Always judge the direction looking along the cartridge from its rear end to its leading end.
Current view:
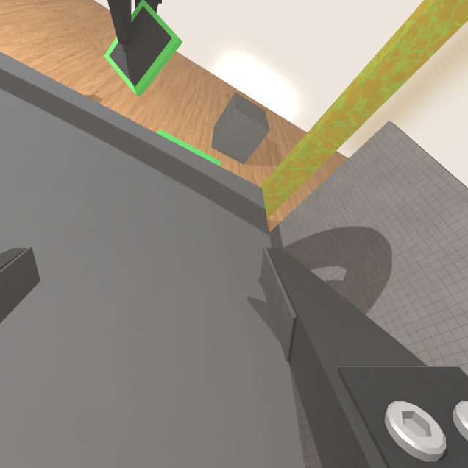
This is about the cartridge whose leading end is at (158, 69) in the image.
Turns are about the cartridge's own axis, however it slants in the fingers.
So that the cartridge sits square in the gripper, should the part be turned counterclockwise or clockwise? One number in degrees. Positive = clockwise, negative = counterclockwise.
17
